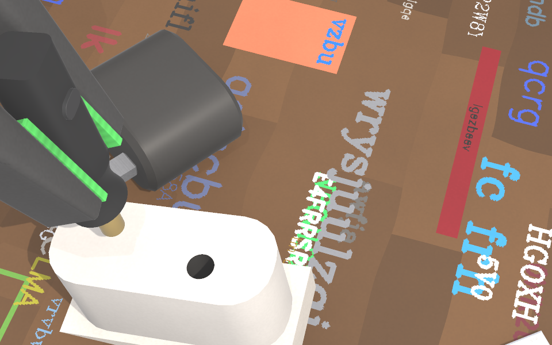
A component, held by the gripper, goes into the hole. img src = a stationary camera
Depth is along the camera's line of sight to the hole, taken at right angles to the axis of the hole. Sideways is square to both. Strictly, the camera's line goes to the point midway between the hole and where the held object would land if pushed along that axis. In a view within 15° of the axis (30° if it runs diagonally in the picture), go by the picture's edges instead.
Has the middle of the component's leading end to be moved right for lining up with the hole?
yes
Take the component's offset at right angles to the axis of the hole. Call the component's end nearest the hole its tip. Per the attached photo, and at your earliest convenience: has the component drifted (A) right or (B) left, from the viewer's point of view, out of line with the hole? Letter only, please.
B
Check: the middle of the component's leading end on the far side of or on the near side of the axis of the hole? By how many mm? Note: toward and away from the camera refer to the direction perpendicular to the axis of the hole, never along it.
far side, 17.9 mm
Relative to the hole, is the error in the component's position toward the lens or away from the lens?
Away from the lens
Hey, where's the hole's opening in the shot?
(200, 266)
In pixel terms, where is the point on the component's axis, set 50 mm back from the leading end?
(41, 98)
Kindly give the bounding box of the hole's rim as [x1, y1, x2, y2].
[186, 254, 214, 279]
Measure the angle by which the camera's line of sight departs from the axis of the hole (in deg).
32°
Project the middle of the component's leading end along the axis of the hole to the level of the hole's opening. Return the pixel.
(120, 239)
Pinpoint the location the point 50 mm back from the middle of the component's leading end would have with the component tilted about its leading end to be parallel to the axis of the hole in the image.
(42, 98)
